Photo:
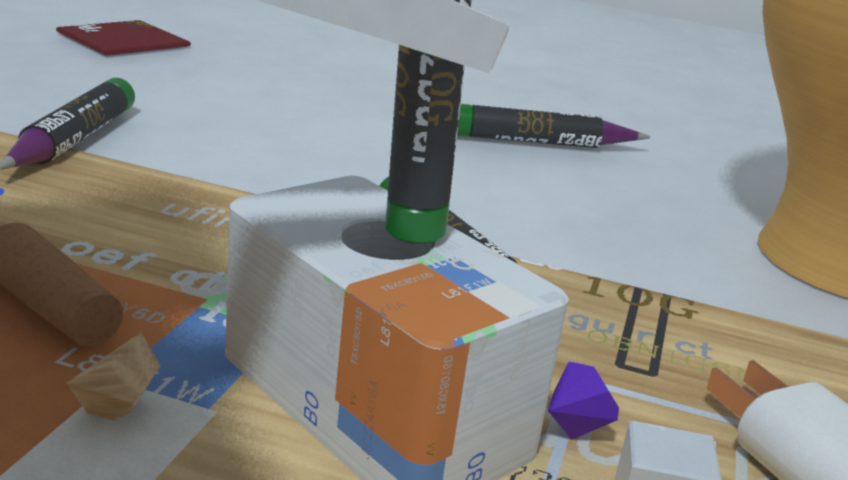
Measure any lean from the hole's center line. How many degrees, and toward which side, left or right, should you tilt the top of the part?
2 degrees, right

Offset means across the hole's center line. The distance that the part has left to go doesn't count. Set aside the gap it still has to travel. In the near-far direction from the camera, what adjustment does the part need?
Move it nearer the camera.

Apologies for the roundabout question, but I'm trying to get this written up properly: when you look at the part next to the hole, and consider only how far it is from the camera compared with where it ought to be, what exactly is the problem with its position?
It's too far from the camera

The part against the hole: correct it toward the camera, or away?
toward the camera

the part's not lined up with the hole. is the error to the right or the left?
to the right

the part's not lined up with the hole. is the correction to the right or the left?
to the left
